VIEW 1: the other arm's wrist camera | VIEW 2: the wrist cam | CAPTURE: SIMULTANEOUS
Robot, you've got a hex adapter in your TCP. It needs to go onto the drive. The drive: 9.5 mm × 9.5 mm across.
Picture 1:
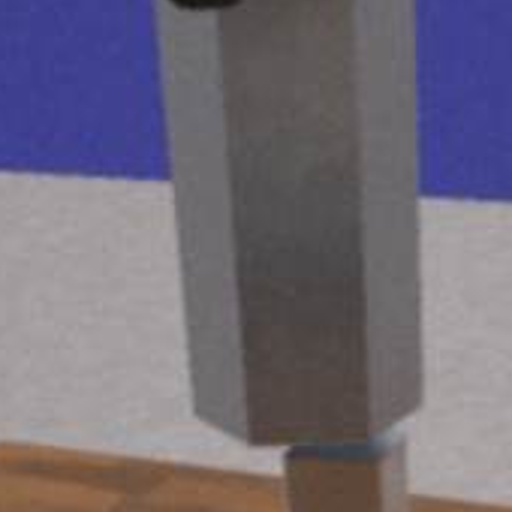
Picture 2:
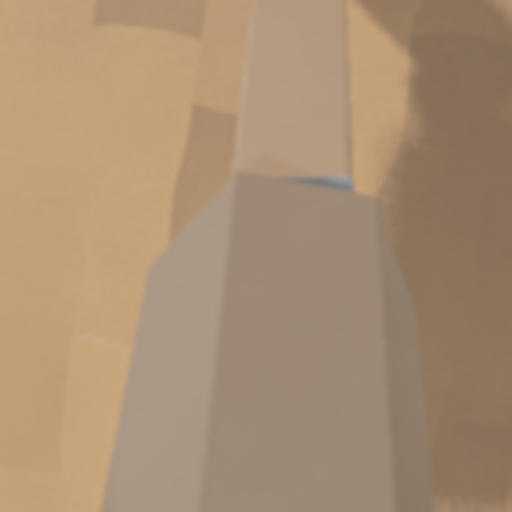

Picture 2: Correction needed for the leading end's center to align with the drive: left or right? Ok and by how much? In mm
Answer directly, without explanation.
Right, 1 mm
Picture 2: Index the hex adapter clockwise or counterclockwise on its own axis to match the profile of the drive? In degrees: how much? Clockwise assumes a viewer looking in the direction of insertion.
Counterclockwise, 12°
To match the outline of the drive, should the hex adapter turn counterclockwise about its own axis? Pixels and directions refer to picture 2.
Yes
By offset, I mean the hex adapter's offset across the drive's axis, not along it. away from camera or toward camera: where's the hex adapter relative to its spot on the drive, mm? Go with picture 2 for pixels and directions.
away from camera, 4 mm
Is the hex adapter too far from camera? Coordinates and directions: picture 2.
Yes
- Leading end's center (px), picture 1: (309, 413)
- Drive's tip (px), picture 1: (345, 443)
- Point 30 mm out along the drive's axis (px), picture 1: (328, 99)
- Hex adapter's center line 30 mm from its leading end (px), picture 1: (289, 66)
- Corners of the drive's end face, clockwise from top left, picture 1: (311, 424), (407, 429), (381, 464), (279, 457)
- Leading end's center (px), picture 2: (282, 289)
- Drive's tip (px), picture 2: (292, 233)
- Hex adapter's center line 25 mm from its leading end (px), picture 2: (274, 464)
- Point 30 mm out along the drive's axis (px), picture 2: (284, 439)
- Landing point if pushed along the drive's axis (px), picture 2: (283, 274)
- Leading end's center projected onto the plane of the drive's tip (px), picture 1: (310, 438)
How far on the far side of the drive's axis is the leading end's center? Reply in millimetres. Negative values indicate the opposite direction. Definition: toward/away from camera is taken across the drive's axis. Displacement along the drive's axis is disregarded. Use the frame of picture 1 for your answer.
2
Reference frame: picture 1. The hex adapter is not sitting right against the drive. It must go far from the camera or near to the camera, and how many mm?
Near to the camera, by 2 mm.
